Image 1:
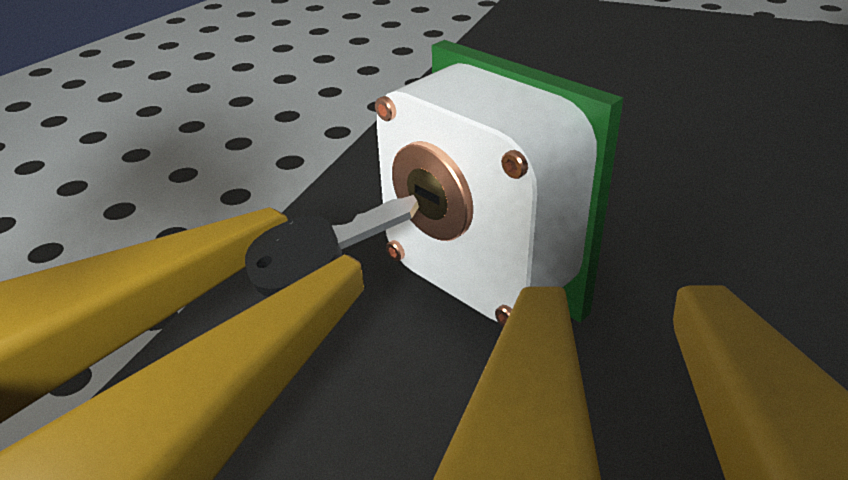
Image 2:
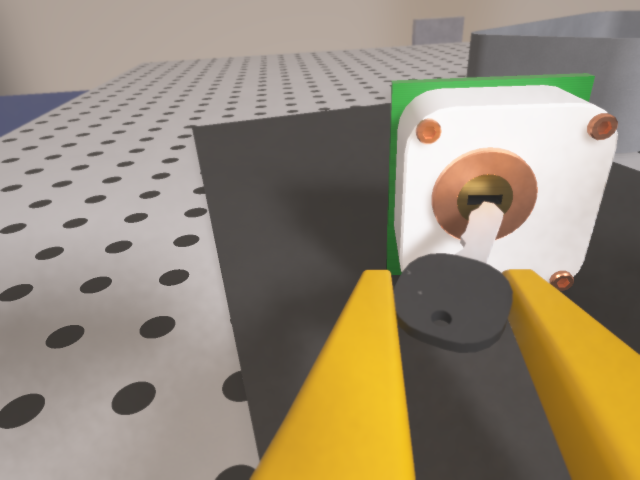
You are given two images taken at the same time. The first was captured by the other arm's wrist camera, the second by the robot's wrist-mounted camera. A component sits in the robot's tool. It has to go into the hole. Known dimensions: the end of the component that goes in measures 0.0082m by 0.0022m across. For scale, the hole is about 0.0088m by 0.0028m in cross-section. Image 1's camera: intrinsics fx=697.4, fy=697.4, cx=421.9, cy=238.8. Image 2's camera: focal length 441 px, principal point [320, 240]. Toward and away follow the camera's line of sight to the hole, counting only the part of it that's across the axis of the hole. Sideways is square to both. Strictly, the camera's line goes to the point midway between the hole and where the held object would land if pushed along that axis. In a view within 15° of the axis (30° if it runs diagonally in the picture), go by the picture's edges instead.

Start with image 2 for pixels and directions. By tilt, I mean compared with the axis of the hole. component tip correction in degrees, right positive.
-29
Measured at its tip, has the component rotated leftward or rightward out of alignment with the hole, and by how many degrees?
Rightward, 29°
